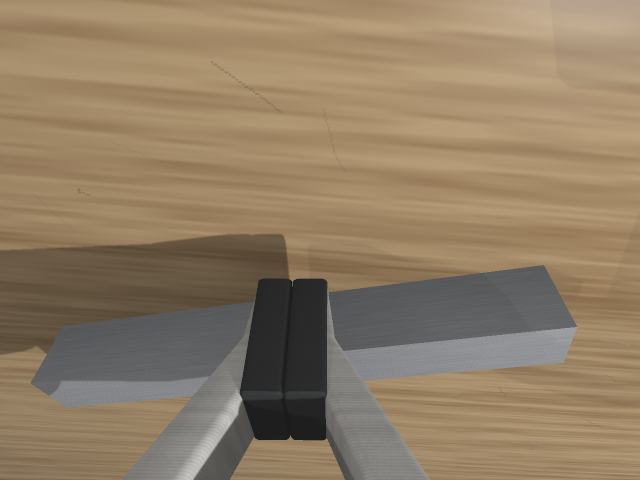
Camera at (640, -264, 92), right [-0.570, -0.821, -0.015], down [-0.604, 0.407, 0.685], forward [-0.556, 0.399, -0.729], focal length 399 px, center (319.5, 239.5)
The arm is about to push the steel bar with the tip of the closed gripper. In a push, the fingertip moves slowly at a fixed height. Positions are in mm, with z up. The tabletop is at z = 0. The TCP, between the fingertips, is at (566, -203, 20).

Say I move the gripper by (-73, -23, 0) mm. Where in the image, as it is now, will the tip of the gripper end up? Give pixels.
(463, 386)

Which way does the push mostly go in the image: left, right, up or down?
right

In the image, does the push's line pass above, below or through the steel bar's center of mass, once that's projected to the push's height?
Above it

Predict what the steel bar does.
It slides, and turns clockwise by about 25° (seen from above).

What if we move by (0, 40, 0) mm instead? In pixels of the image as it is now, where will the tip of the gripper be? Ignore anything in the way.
(199, 347)

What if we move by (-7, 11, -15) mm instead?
(285, 292)

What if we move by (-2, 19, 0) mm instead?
(250, 331)

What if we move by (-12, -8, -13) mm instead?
(340, 286)

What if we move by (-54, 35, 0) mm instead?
(308, 404)

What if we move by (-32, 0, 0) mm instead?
(351, 354)
